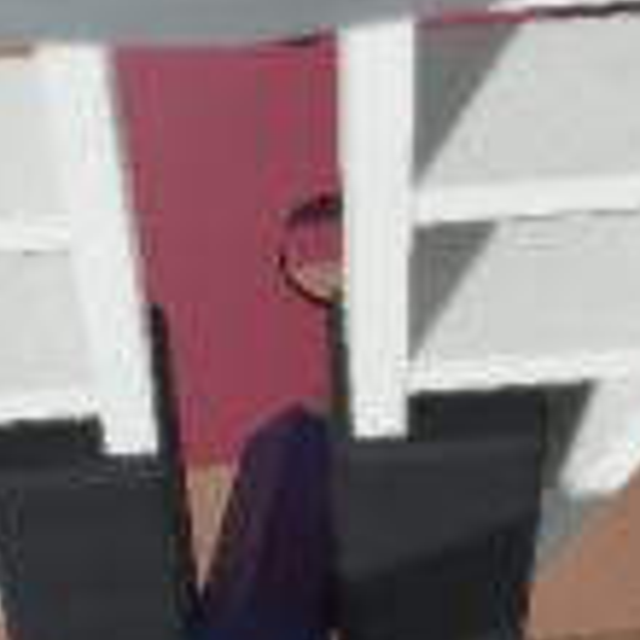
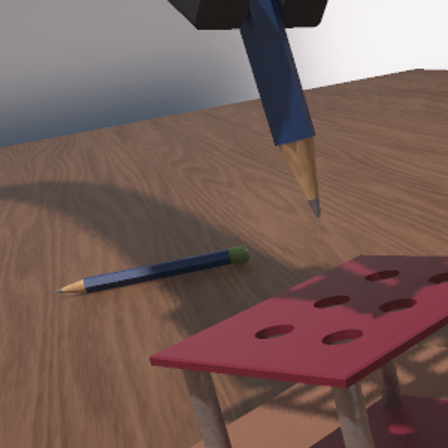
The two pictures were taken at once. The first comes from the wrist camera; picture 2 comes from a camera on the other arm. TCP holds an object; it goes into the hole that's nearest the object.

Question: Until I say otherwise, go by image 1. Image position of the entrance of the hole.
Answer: (336, 253)
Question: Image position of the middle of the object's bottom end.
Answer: (318, 397)
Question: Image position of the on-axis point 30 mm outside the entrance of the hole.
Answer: (309, 437)
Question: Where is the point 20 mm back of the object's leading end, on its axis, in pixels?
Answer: (294, 504)
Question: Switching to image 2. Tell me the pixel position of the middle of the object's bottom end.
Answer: (318, 217)
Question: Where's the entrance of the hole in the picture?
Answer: (342, 336)
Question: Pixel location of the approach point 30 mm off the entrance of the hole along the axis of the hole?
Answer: (305, 173)
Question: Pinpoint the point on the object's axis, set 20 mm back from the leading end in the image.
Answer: (283, 100)
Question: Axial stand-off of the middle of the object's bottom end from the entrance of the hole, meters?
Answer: 0.0223 m
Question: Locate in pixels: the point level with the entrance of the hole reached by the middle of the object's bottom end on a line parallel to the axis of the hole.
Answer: (345, 337)
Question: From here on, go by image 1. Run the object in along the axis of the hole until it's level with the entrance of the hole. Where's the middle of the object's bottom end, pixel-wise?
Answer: (337, 264)
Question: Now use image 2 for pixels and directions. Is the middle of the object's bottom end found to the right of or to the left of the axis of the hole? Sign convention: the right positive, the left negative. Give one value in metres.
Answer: 0.0005
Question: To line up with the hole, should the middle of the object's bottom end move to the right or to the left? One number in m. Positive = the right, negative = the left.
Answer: -0.0005
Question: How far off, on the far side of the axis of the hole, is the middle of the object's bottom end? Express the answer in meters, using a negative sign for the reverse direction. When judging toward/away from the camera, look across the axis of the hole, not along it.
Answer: -0.0005
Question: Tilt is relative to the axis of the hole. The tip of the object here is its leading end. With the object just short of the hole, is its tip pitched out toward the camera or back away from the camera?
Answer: Out toward the camera
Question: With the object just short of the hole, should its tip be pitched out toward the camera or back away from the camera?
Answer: Back away from the camera
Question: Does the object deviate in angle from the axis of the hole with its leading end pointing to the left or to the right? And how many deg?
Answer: 4° right
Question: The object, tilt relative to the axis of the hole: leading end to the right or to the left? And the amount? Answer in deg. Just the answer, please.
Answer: 4° right
